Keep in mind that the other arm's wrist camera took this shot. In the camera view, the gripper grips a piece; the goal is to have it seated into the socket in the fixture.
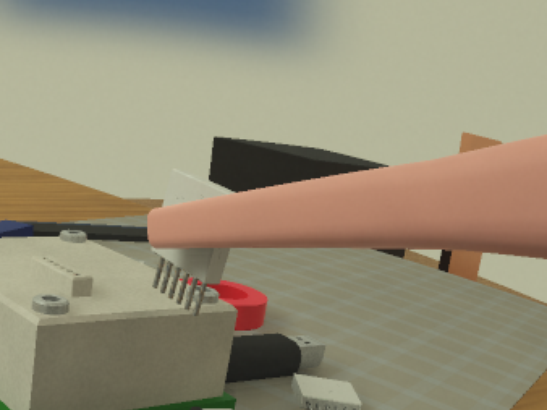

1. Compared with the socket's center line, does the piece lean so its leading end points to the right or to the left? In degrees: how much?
left, 8°
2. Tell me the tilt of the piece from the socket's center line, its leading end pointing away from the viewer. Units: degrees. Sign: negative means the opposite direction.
+1
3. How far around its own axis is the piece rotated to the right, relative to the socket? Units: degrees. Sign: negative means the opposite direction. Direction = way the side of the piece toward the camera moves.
-1
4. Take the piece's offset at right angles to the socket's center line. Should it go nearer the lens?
No
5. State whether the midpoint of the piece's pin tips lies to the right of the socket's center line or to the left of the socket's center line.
right
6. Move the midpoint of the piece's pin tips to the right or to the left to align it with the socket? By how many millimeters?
left, 22.2 mm
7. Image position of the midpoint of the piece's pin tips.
(174,300)
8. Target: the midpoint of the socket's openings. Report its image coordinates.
(61,265)
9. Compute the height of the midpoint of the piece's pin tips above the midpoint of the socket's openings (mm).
0.8 mm
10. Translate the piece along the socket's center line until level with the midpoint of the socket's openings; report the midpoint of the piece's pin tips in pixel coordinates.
(173,305)
